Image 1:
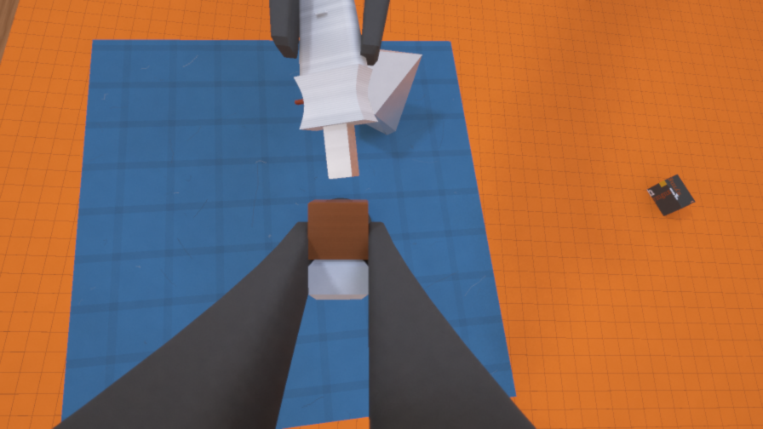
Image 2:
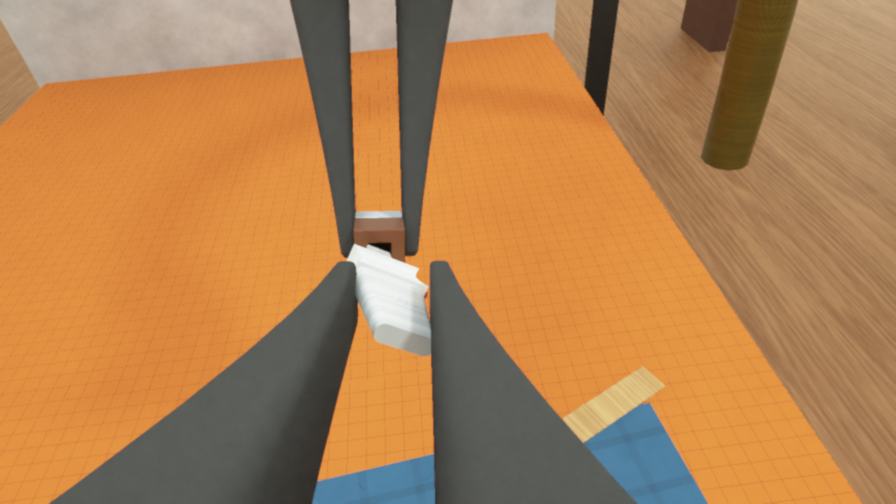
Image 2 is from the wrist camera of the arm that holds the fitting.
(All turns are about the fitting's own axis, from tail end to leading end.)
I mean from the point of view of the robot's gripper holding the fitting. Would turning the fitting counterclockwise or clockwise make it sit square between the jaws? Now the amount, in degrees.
25° counterclockwise
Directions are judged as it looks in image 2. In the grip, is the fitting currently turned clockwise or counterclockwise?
clockwise
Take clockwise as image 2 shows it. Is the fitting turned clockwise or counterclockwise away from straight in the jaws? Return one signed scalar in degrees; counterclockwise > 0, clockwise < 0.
-25
